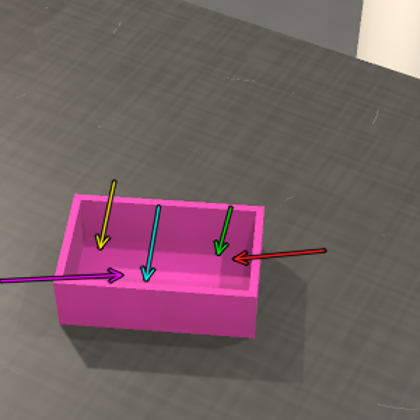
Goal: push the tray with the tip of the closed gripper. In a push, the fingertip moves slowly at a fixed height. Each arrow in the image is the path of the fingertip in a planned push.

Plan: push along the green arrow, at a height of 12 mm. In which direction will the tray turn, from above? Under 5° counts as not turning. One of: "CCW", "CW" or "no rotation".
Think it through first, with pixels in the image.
The push goes from (230, 207) to (218, 253).
In the image, it goes mostly down.
The center of mass is at (163, 269).
The push's line passes right of the center of mass.
Pushing down, right of the center of mass, turns it clockwise.
Answer: CW
